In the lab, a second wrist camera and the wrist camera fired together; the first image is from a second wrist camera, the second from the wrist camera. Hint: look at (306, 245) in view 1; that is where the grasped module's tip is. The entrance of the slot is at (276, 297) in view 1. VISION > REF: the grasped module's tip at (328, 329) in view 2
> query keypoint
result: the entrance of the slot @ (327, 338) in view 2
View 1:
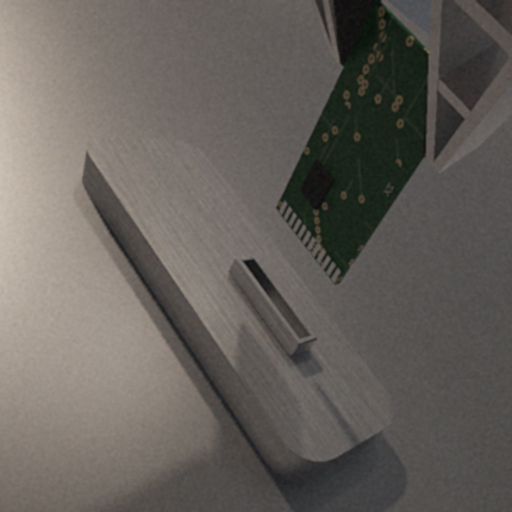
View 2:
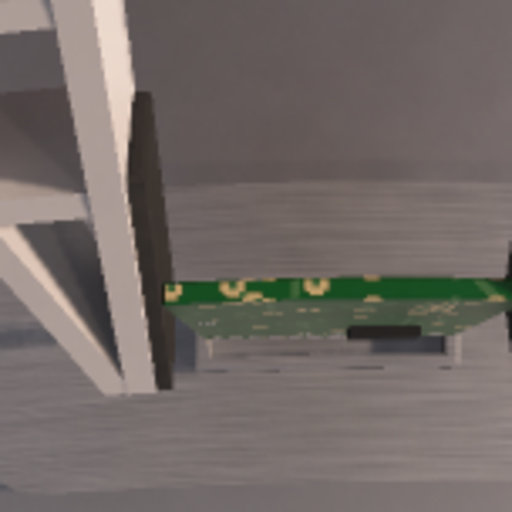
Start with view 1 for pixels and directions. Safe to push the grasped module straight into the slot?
Yes. It's lined up and straight, so guide it straight in.
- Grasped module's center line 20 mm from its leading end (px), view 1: (344, 178)
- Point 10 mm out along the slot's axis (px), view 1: (290, 271)
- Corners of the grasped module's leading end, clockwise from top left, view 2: (205, 325), (451, 321), (452, 336), (205, 340)
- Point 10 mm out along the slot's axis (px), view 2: (329, 333)
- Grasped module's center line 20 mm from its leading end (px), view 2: (334, 316)
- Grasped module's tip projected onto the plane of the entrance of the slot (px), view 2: (324, 338)
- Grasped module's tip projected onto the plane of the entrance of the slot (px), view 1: (276, 298)
